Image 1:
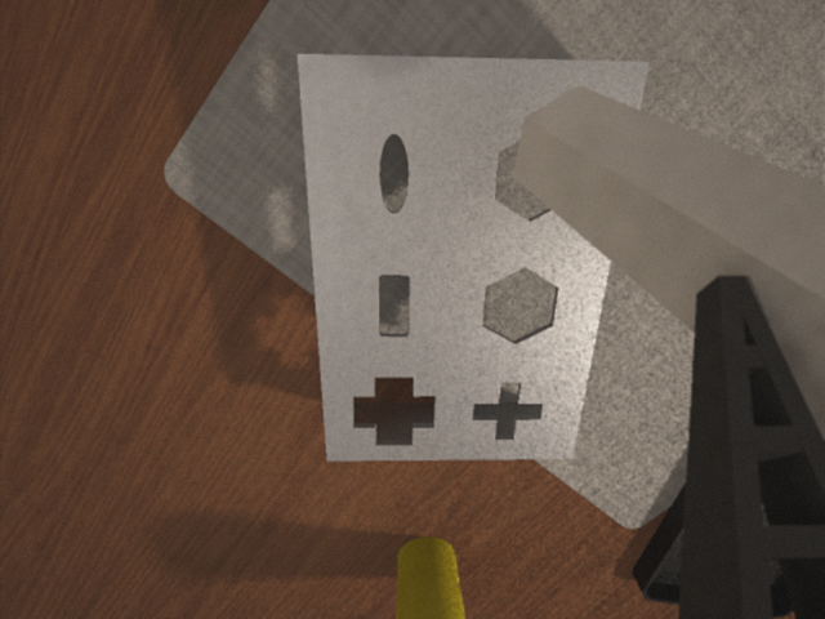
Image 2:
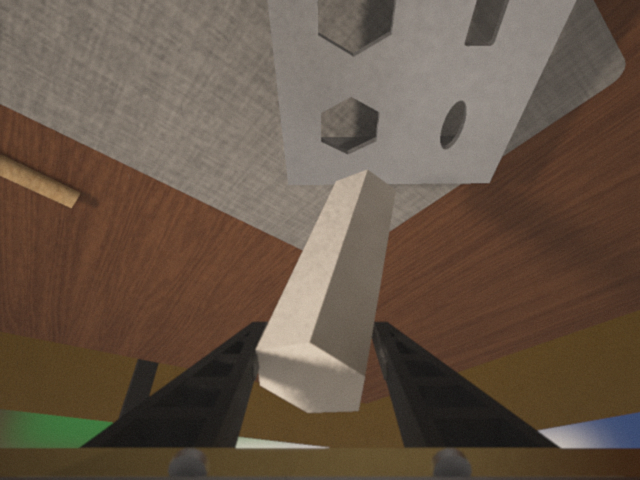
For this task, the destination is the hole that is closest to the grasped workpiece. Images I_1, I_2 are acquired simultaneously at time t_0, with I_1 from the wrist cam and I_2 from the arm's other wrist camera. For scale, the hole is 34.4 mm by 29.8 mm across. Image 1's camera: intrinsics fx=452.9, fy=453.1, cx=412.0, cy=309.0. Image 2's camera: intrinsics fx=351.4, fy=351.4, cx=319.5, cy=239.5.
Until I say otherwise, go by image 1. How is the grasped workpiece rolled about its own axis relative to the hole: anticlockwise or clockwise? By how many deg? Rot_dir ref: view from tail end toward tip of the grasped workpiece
clockwise, 0.8°

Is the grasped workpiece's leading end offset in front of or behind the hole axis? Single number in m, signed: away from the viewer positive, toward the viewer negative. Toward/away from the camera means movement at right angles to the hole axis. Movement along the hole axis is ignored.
-0.0086

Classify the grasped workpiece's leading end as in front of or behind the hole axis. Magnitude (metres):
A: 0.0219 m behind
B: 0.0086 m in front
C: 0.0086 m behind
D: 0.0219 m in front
B

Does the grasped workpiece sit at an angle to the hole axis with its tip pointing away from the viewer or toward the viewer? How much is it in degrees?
toward, 17.8°

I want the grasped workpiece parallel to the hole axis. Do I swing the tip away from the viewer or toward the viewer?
away

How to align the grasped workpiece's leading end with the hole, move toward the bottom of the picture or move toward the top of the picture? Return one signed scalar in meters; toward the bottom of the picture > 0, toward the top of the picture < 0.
0.0111

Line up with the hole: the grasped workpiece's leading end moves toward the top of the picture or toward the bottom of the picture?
down

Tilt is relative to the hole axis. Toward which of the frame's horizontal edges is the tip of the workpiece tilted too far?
Toward the top edge

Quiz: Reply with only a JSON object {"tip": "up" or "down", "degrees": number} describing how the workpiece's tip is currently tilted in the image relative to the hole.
{"tip": "up", "degrees": 10.1}
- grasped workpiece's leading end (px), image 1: [562, 147]
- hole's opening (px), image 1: [535, 176]
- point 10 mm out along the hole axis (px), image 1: [543, 180]
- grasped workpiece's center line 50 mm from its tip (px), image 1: [690, 227]
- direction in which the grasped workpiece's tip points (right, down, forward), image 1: [-0.27, -0.60, 0.76]
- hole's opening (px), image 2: [349, 127]
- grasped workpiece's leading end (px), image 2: [363, 200]
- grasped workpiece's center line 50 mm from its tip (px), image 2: [343, 267]
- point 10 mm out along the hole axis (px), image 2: [350, 139]
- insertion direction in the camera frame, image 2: [0.00, -0.78, 0.63]
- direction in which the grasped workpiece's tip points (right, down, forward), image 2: [0.25, -0.57, 0.78]
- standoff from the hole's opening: 0.0408 m
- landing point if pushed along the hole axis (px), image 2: [358, 148]
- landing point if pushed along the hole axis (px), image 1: [525, 140]

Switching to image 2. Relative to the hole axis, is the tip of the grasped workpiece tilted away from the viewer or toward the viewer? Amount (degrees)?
away, 16.7°
